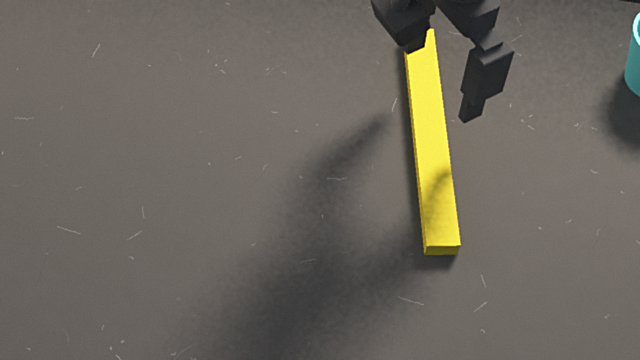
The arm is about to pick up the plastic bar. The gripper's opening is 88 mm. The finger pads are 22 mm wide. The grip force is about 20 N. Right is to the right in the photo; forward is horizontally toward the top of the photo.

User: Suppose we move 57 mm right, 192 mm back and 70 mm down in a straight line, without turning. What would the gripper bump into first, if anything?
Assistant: The plastic bar
